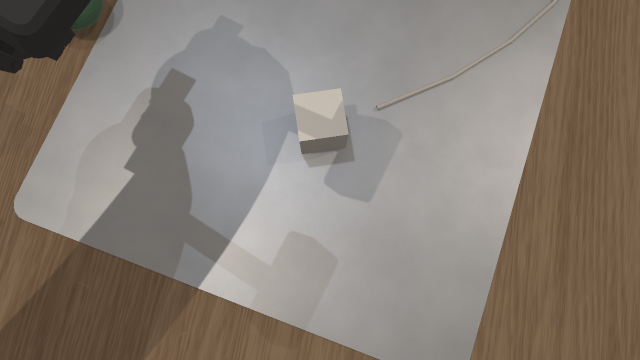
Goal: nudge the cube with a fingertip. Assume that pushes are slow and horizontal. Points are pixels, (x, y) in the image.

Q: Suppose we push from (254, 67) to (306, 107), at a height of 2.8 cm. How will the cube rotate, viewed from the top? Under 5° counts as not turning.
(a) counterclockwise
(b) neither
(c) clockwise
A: b
